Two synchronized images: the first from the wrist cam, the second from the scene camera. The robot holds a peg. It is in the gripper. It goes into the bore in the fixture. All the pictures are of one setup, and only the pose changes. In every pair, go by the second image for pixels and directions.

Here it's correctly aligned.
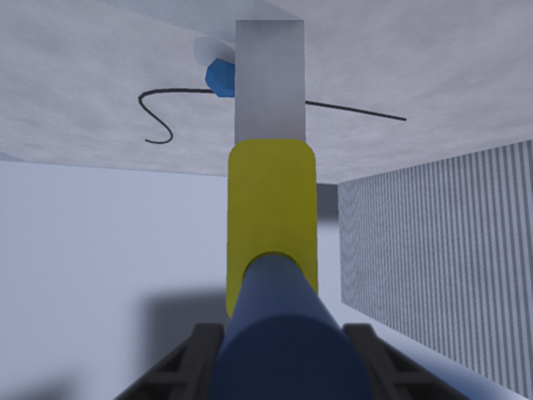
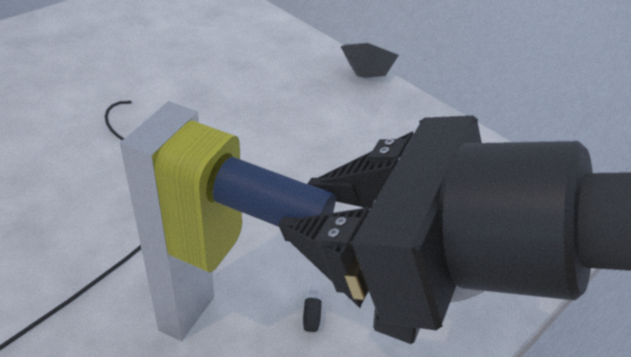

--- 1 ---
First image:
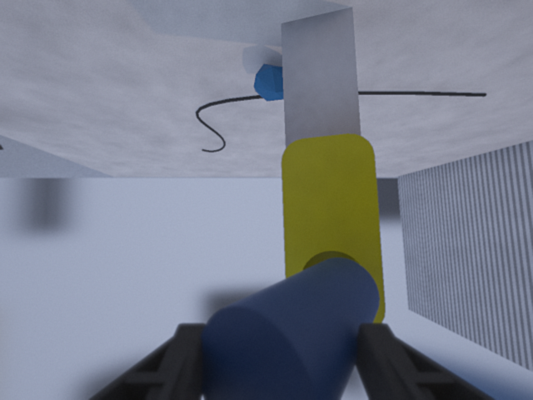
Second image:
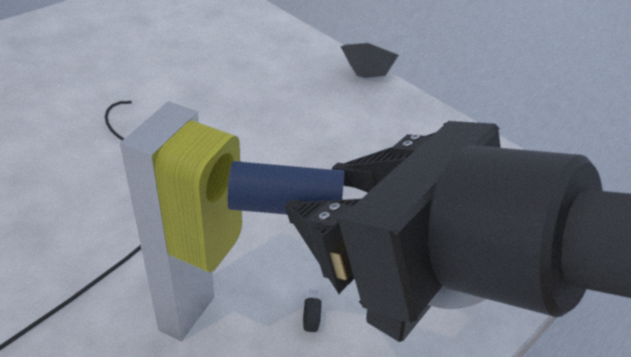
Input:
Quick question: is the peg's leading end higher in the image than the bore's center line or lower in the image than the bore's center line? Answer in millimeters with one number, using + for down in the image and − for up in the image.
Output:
+2
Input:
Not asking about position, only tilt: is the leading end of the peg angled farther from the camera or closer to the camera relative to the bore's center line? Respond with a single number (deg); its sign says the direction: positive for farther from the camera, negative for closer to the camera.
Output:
-15
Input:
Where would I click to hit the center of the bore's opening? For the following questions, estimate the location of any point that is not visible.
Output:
(220, 177)
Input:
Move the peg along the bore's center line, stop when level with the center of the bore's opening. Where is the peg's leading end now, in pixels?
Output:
(218, 180)
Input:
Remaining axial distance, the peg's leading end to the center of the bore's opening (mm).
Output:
9 mm

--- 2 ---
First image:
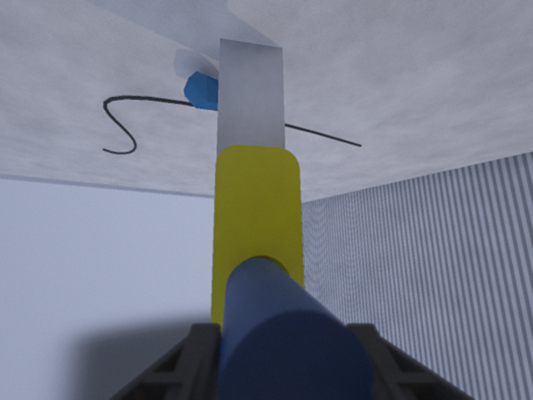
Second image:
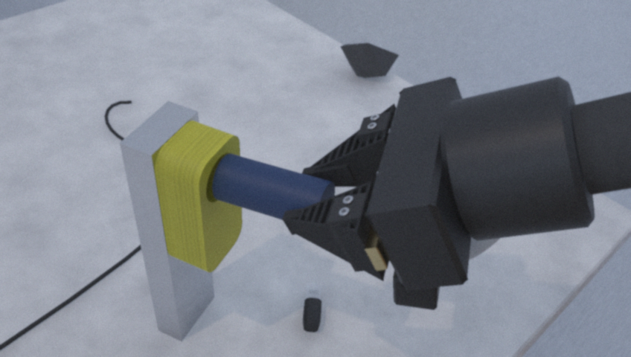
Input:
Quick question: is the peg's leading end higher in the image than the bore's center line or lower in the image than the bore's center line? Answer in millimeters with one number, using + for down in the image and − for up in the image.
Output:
-1
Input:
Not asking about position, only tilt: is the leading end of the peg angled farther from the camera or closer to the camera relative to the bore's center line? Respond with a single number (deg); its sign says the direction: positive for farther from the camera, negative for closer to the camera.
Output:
+2
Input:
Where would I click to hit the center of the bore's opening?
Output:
(220, 177)
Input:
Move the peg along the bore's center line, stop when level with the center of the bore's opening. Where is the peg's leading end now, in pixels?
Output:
(222, 175)
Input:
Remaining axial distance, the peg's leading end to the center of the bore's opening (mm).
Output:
2 mm

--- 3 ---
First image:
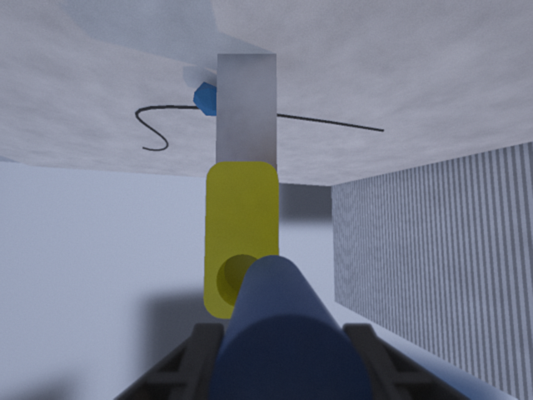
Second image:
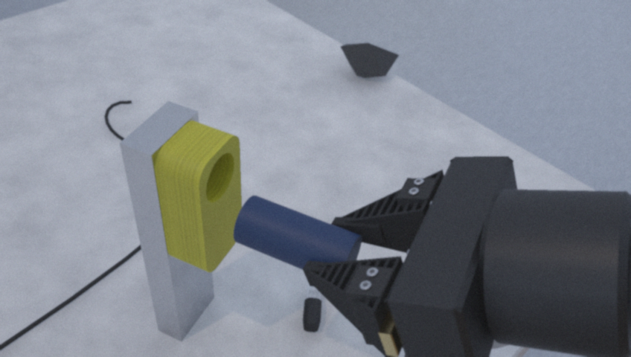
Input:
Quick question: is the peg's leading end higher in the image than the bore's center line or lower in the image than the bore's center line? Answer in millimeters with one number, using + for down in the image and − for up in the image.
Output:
+16
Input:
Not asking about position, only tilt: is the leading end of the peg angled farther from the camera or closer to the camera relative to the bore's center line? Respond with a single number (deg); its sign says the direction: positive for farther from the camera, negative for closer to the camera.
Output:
0
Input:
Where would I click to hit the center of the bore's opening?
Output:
(220, 177)
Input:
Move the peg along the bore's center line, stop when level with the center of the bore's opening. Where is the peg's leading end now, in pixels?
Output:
(205, 202)
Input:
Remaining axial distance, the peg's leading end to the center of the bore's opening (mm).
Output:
26 mm

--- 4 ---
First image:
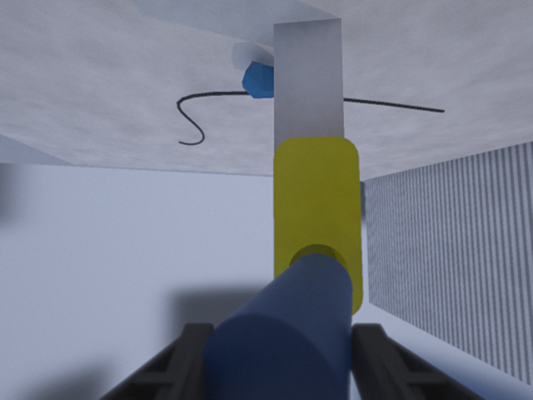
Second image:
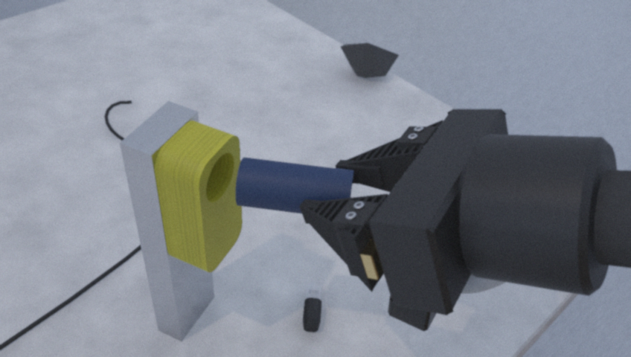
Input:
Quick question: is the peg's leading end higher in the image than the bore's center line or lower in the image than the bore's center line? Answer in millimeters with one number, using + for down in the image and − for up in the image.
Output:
-2
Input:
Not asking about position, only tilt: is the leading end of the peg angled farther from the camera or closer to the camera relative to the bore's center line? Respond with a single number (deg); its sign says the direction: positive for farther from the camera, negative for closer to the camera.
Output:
-11
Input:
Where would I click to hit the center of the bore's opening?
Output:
(220, 177)
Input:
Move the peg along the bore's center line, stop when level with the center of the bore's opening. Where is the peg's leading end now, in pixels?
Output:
(222, 174)
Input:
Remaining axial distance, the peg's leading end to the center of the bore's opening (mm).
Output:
12 mm
